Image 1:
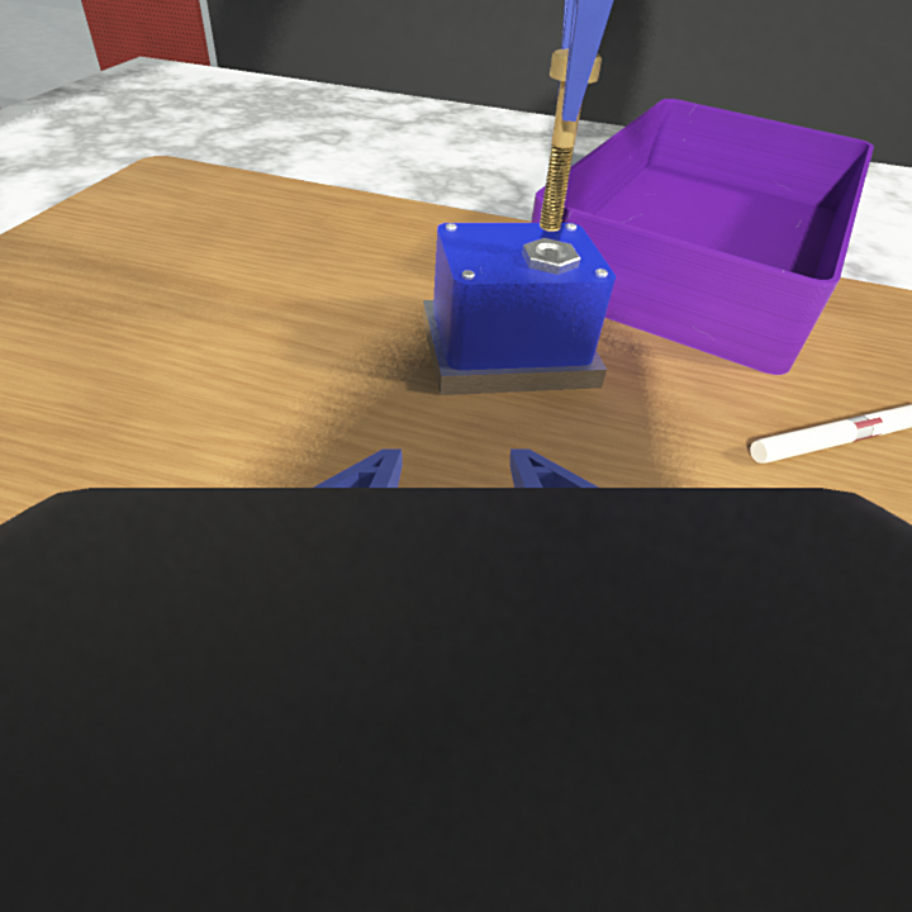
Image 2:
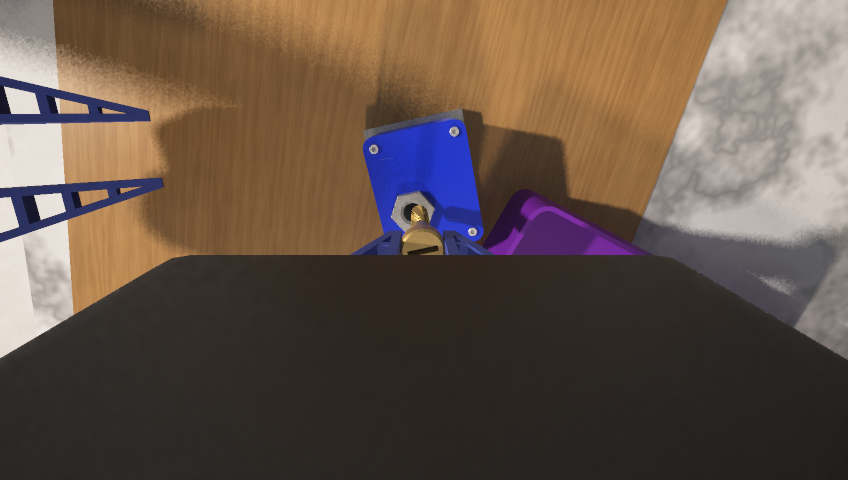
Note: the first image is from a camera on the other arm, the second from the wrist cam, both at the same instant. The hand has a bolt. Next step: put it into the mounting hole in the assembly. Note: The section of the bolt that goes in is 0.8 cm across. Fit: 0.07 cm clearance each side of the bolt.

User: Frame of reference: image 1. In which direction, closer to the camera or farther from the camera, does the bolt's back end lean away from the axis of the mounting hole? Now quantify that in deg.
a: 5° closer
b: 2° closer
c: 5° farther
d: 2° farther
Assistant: d

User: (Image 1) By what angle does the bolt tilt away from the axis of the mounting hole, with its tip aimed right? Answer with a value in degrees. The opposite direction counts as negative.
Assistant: 1

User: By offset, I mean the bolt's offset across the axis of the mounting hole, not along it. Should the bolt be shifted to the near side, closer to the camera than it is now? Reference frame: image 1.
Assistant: Yes

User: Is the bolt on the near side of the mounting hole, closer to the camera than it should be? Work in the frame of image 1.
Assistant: No
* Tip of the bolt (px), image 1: (549,227)
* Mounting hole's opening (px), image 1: (551,250)
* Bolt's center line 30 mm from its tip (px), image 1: (563,138)
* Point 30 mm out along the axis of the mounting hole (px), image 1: (567,166)
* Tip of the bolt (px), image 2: (419,213)
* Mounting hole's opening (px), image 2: (412,213)
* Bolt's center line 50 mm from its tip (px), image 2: (422,247)
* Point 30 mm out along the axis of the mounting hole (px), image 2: (411,231)
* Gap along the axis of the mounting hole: 7 mm
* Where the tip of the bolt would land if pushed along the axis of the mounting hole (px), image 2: (419,209)
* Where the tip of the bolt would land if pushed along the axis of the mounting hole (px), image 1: (546,246)
